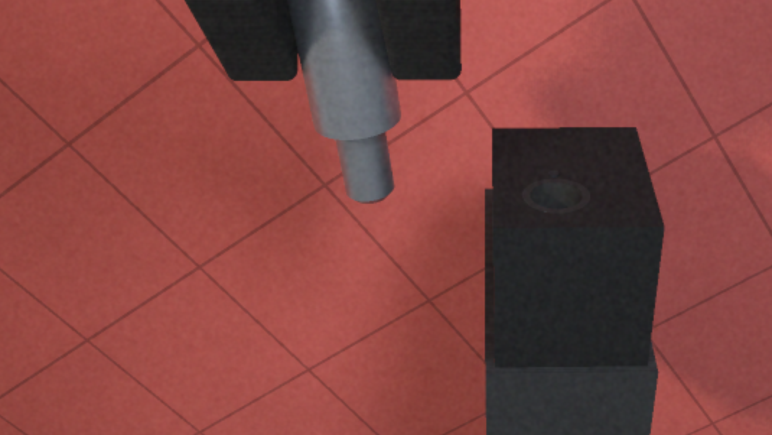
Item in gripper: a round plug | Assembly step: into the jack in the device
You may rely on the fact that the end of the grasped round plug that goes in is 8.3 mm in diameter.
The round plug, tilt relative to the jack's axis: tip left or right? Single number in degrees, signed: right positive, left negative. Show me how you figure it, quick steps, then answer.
Tip at [371, 195]
30 mm back along its center line: [340, 22]
If it were straight, that would be at [354, 21]
The difference has a component of 14.3 px left
At about 6.66 px/mm, that's 14.3 / 6.66 = 2.1 mm
Its back end leans asin(2.1 / 30) = 4° that way, so its tip points right
Final answer: +4
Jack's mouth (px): [556, 195]
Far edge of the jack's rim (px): [553, 182]
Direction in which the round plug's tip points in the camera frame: [0.07, 0.78, 0.62]
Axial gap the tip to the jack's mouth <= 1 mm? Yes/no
Yes
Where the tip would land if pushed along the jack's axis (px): [371, 197]
